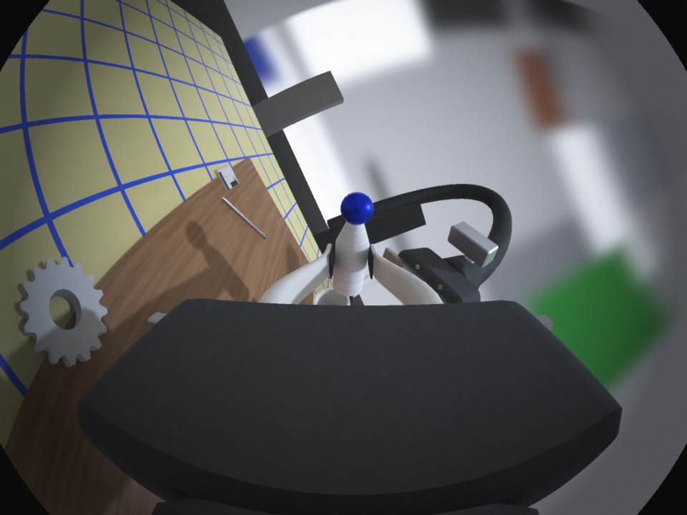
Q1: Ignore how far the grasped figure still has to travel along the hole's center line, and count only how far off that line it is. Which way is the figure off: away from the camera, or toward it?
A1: away

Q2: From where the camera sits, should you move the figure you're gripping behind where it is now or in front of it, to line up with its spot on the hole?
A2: In front

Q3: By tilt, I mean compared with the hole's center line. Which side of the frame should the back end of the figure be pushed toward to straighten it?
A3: Left

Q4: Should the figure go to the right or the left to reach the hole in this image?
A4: The left

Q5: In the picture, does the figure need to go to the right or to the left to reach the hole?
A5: It needs to go to the left.

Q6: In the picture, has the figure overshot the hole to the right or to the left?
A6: It has overshot to the right.
